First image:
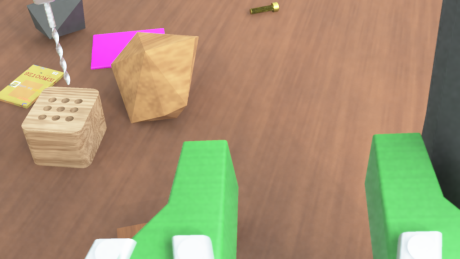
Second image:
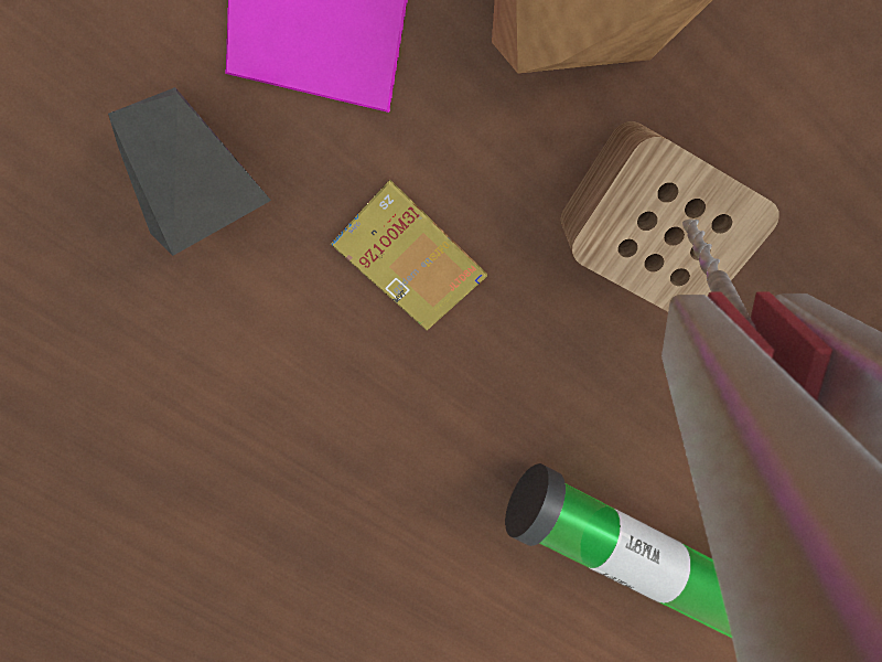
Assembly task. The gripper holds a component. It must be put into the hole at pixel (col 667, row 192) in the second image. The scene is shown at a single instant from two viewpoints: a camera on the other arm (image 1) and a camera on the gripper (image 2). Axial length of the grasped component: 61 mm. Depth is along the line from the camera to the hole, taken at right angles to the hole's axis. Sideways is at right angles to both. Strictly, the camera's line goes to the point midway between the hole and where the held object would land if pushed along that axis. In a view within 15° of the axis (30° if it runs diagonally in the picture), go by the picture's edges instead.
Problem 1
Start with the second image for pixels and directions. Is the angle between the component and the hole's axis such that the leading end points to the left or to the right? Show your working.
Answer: Leading end at (690, 222)
30 mm back along its center line: (713, 271)
If it were straight, that would be at (744, 272)
The difference has a component of 29.3 px to the left
At about 5.95 px/mm, that's 29.3 / 5.95 = 4.9 mm
Its tail end leans asin(4.9 / 30) = 9° that way, so its leading end points to the right
=> right
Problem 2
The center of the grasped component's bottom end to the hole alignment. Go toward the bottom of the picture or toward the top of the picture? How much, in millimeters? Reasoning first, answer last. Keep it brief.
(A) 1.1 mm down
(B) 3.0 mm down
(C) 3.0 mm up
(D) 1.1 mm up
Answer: Leading end at (690, 222), hole at (667, 192)
Gap along the axis ≈ 14.7 mm
Pushed straight in, it lands at (671, 205)
Its miss has a component of 12.6 px toward the bottom of the picture
Scale that way ≈ 4.21 px/mm
Offset = 12.6 / 4.21 = 3.0 mm
=> C
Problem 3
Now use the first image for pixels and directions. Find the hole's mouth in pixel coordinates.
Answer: (78, 101)
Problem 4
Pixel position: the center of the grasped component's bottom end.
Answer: (68, 83)
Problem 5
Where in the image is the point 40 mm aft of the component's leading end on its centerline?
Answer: (49, 15)
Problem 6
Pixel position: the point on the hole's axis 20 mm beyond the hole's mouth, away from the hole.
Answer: (71, 73)
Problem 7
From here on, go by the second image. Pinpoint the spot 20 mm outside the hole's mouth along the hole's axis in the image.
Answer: (694, 215)
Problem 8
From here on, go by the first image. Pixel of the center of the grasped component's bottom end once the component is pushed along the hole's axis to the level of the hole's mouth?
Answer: (73, 103)
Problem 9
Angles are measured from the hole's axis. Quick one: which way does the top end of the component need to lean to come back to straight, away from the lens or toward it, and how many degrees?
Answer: Toward the lens, 9°
